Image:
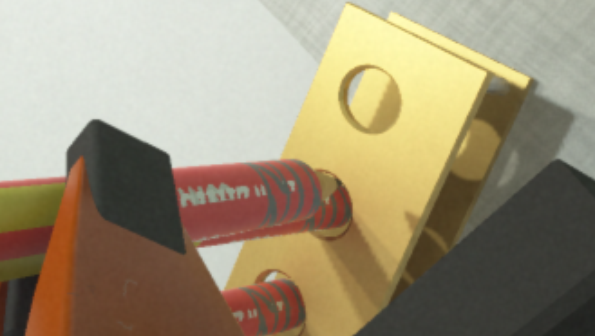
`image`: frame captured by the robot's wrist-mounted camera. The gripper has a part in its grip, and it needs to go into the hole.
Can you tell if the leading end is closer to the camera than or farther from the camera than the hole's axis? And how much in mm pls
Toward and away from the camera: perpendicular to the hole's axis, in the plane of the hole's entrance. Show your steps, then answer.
Leading end at (339, 182), hole at (368, 98)
Gap along the axis ≈ 21.0 mm
Pushed straight in, it lands at (383, 179)
Its miss has a component of 4.9 px closer to the camera
Scale that way ≈ 3.48 px/mm
Offset = 4.9 / 3.48 = 1.4 mm
Answer: Closer, 1.4 mm

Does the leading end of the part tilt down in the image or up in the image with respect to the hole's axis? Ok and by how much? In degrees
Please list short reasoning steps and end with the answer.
Leading end at (339, 182)
50 mm back along its center line: (220, 199)
If it were straight, that would be at (201, 192)
The difference has a component of 5.4 px down in the image
At about 5.52 px/mm, that's 5.4 / 5.52 = 1.0 mm
Its rear end leans asin(1.0 / 50) = 1° that way, so its leading end points up in the image
Answer: Up, 1°

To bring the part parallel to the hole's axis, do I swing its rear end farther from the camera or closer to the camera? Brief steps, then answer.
Leading end at (339, 182)
50 mm back along its center line: (220, 199)
If it were straight, that would be at (201, 192)
The difference has a component of 17.7 px closer to the camera
At about 3.88 px/mm, that's 17.7 / 3.88 = 4.6 mm
Its rear end leans asin(4.6 / 50) = 5° that way, so its leading end points farther from the camera
Answer: Farther
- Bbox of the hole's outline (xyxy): [341, 68, 398, 130]
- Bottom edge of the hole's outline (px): (372, 130)
